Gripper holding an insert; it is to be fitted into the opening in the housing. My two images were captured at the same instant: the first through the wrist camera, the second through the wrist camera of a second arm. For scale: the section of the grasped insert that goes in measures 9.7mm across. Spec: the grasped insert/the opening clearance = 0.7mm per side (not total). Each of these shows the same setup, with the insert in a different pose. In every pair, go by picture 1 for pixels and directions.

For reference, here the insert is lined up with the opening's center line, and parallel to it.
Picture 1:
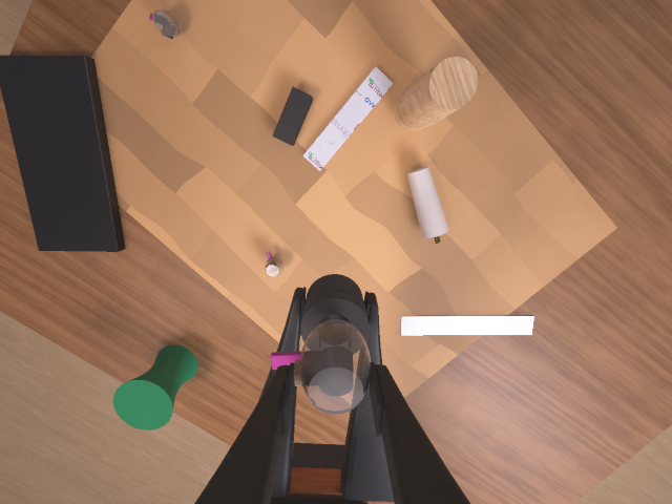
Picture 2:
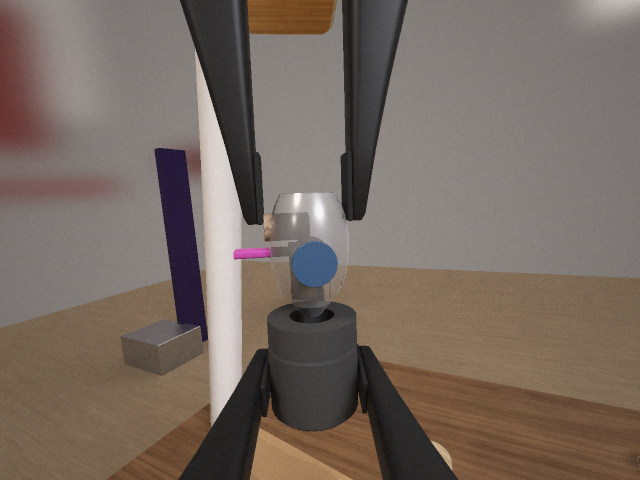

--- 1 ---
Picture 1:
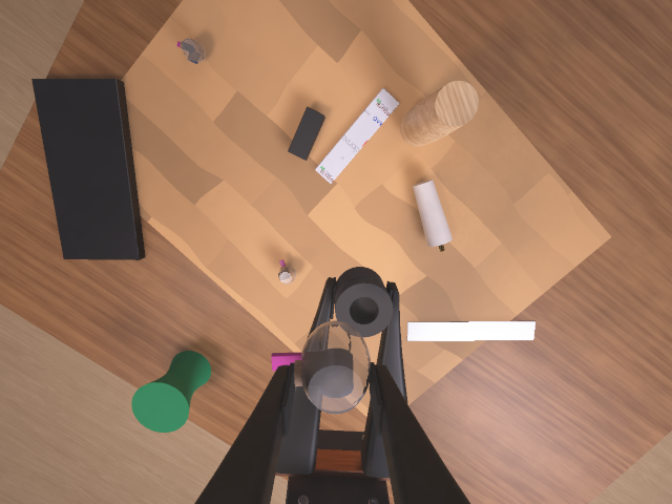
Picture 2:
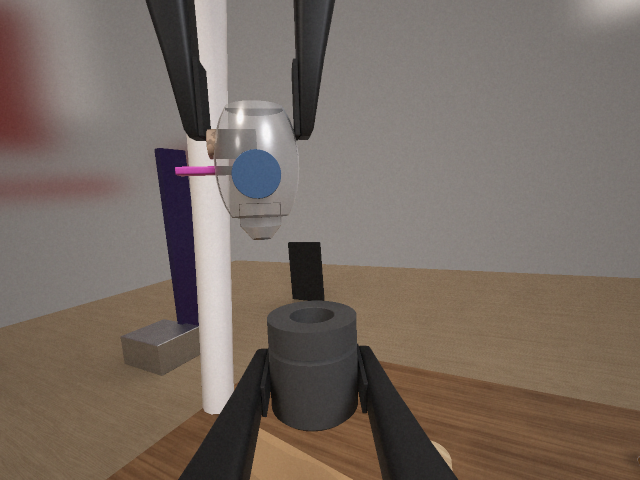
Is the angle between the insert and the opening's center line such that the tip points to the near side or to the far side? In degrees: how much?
0°

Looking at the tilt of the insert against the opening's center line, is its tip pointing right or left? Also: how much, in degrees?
0°

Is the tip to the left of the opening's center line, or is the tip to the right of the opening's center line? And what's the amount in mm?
Left, 11.0 mm

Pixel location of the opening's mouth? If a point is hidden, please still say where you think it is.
(364, 310)

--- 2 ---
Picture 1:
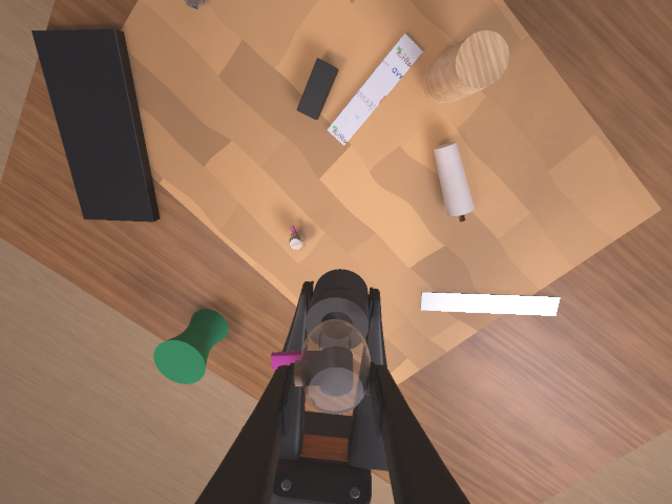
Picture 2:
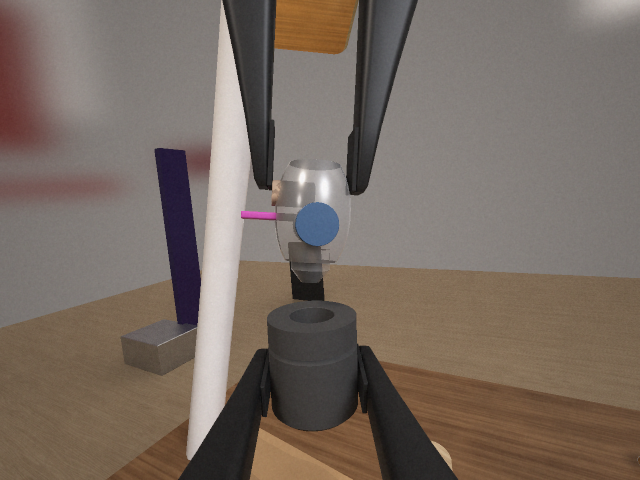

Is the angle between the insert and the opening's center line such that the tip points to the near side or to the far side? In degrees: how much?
Far side, 7°

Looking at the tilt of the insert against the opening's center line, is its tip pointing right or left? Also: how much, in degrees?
Left, 4°

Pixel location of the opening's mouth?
(336, 325)

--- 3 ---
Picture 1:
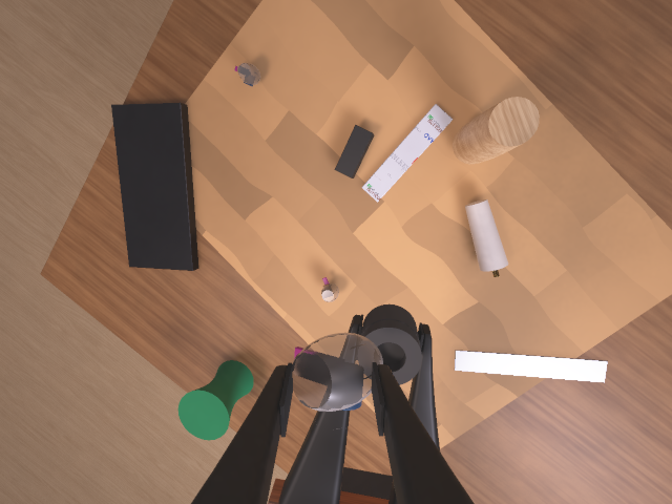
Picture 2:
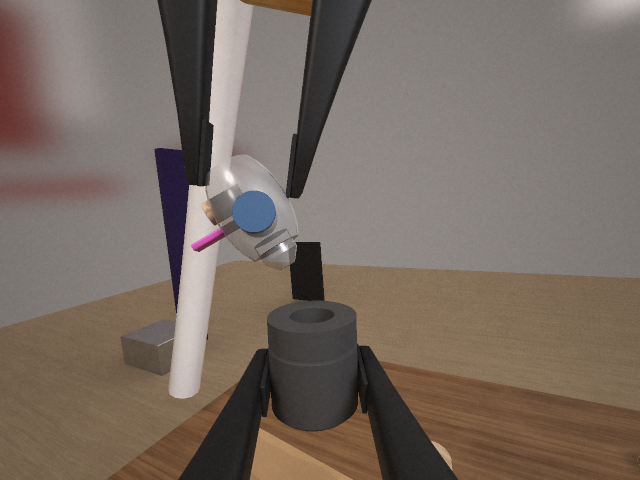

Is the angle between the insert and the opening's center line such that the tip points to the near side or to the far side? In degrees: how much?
Far side, 15°

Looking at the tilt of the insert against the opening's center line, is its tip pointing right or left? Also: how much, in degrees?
Right, 29°

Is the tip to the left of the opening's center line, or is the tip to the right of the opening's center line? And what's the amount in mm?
Left, 5.4 mm

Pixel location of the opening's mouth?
(389, 357)

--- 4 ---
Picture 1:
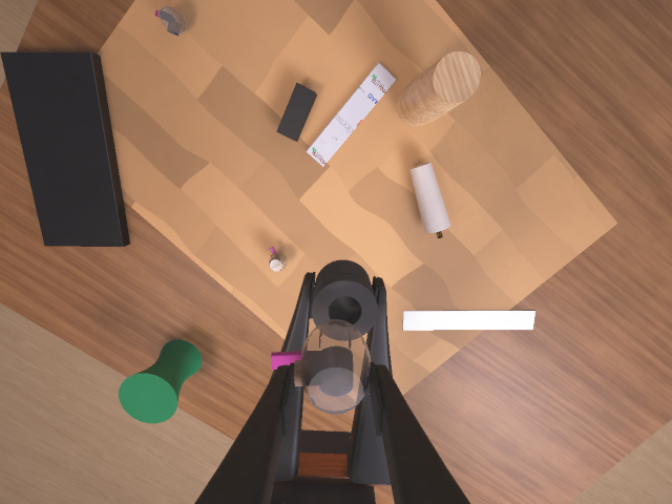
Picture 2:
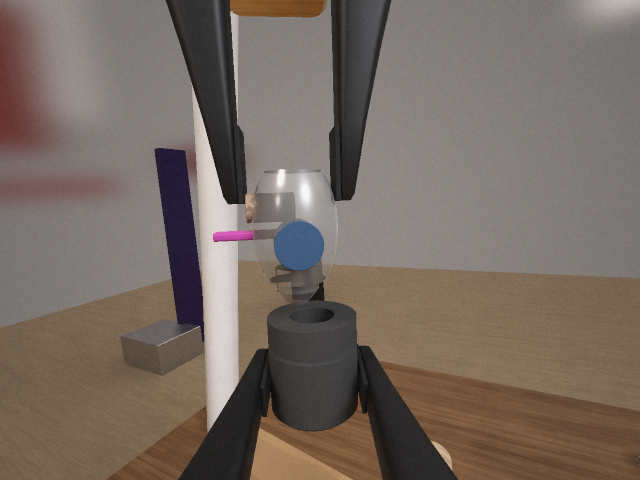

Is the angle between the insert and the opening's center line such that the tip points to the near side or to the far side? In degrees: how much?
0°

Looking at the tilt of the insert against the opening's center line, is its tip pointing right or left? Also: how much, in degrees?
0°

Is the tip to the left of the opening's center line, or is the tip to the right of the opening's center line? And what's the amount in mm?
Left, 3.5 mm

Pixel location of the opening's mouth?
(344, 311)
